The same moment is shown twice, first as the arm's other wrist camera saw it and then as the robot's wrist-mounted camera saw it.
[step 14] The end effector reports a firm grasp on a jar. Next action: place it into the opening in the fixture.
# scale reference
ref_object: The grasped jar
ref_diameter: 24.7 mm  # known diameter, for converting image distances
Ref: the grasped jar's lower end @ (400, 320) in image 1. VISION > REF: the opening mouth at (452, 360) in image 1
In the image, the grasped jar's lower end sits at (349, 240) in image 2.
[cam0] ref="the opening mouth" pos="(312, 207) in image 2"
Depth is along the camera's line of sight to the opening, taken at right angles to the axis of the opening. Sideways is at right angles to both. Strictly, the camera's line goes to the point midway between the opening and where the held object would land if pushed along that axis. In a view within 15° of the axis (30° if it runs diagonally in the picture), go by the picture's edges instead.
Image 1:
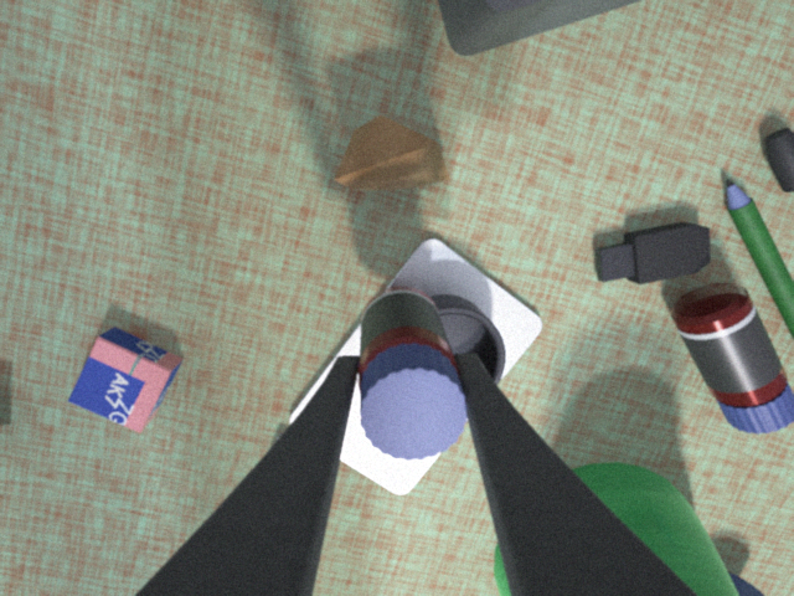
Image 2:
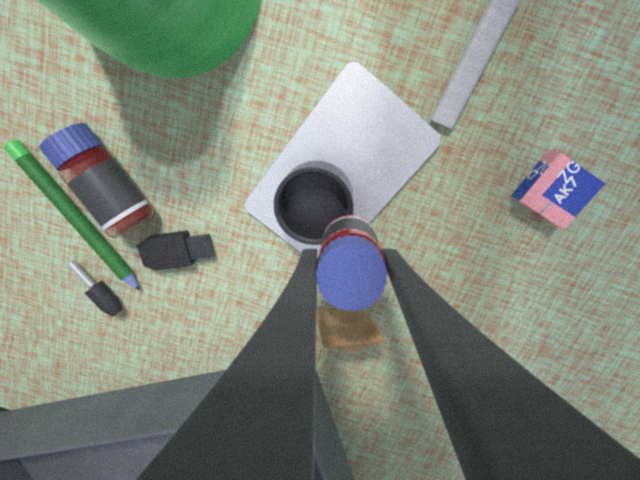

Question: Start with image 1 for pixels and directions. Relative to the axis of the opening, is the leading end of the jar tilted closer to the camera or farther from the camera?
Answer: Closer
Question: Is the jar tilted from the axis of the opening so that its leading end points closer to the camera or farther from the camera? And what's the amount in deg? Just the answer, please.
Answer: Closer, 6.2°
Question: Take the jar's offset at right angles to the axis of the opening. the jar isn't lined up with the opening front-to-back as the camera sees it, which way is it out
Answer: forward, toward the camera
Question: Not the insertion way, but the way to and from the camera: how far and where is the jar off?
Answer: 20.1 mm too close to the camera
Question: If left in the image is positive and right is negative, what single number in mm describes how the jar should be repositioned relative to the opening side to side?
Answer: -10.3 mm
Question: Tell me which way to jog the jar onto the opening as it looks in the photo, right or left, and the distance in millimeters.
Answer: Right, 10.3 millimeters
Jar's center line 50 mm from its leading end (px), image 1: (412, 410)
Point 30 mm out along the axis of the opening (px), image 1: (472, 400)
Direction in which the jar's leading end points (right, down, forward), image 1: [-0.05, -0.35, 0.94]
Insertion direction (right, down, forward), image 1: [-0.08, -0.22, 0.97]
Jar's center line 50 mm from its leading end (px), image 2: (351, 275)
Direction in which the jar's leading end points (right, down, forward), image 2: [0.06, -0.23, 0.97]
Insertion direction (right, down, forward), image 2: [0.09, -0.35, 0.93]
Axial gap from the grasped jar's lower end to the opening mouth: 1.5 mm
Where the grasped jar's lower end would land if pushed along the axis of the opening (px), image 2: (349, 239)
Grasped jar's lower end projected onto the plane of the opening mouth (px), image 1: (399, 319)
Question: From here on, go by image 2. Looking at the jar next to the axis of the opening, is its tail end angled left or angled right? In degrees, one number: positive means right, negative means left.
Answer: 0.3
